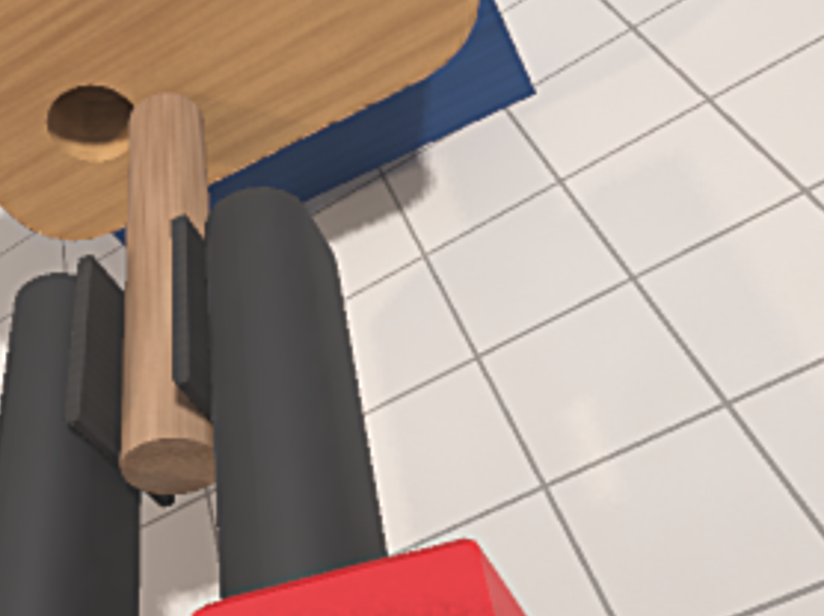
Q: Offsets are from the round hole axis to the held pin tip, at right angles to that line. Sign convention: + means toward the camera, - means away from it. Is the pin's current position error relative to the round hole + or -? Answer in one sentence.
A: The error is +.
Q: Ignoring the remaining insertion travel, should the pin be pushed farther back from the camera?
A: Yes.
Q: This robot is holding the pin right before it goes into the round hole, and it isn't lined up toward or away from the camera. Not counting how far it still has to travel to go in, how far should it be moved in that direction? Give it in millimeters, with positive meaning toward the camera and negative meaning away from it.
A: -1.7 mm
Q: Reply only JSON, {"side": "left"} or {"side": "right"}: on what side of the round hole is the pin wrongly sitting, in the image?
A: {"side": "right"}
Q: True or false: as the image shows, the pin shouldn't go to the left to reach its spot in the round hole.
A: False
